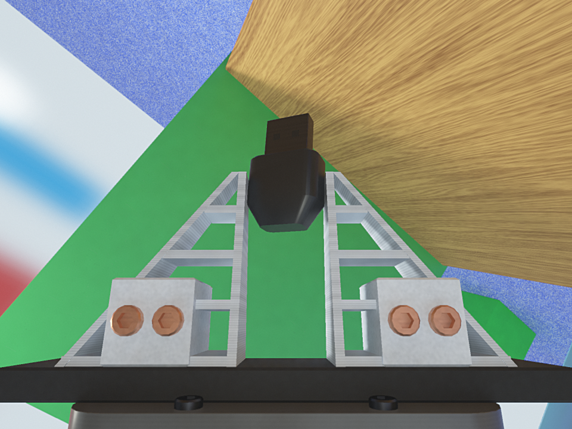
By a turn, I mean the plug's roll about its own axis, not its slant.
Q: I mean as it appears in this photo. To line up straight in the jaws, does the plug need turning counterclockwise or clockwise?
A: clockwise
